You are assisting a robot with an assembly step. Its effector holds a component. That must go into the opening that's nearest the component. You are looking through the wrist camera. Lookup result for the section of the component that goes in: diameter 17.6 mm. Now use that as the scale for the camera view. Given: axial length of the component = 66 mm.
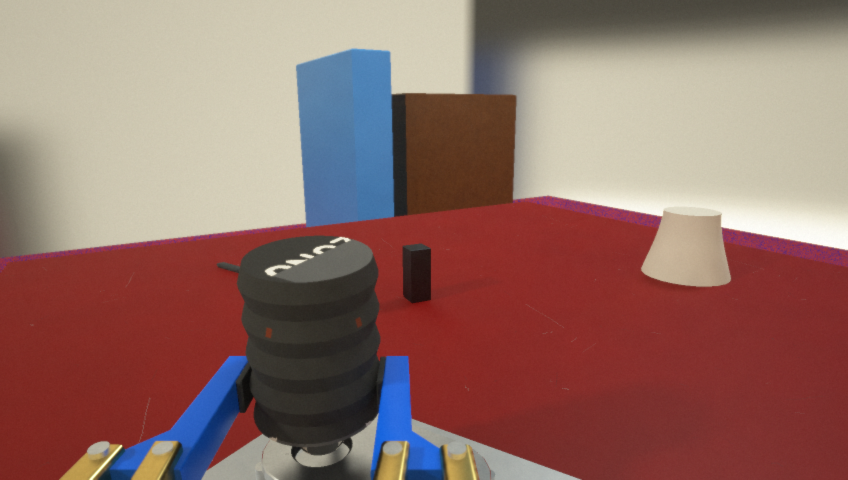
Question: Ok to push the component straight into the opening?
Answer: No. Swing the component's upper end 6° away from the camera, pivoting on its bottom. Then slide it straight in.
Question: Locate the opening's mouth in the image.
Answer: (322, 446)
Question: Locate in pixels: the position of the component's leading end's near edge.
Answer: (322, 455)
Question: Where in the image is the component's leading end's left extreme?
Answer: (299, 442)
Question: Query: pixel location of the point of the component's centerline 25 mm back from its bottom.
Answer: (317, 376)
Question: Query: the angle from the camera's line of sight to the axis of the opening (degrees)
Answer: 55°
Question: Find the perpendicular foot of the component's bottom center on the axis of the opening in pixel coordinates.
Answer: (321, 439)
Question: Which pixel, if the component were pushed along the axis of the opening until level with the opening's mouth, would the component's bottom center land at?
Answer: (322, 446)
